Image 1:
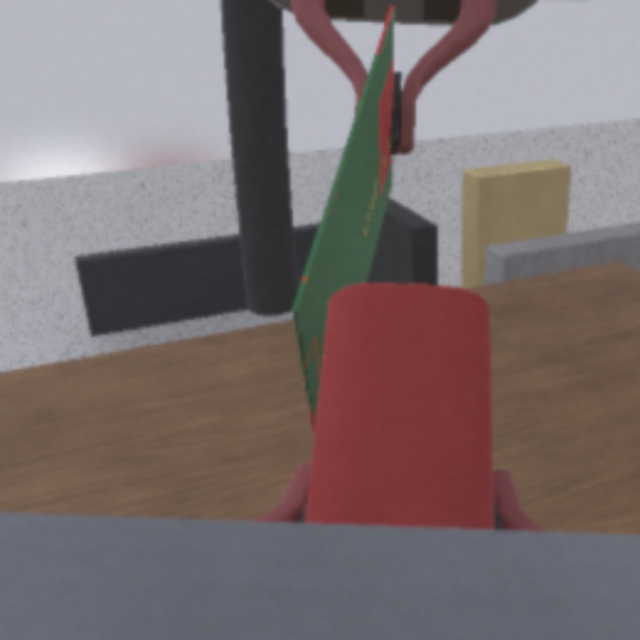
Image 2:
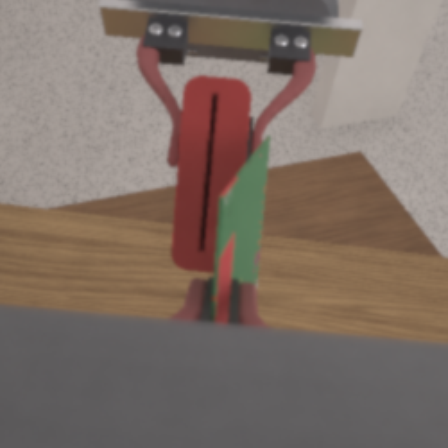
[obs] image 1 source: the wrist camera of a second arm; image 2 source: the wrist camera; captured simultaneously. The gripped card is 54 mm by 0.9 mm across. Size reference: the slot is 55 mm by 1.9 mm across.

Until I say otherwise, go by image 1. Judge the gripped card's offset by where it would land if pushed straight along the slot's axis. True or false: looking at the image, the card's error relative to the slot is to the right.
False

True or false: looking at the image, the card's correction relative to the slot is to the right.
True

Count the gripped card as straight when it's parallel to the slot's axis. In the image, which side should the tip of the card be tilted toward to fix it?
Right

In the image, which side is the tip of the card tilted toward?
Left

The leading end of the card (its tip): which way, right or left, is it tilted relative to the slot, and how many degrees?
Left, 8°

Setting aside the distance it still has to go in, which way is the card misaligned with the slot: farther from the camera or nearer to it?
Farther

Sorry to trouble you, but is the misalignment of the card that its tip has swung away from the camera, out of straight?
No
